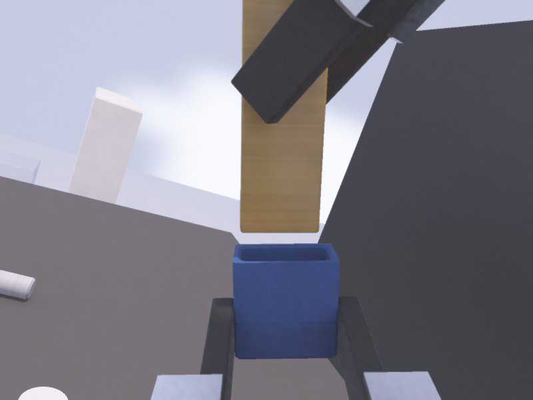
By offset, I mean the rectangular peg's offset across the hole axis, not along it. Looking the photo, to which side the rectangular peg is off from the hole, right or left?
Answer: Left
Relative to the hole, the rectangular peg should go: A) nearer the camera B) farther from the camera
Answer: A
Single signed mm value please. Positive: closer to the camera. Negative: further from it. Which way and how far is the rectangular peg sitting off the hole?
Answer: -2.1
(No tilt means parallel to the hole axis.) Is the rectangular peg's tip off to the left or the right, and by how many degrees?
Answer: The left, 2°
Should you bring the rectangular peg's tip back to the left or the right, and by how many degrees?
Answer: The right, 2°
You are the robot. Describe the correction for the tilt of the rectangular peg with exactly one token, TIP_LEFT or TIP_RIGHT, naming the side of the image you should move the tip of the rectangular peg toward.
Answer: TIP_RIGHT
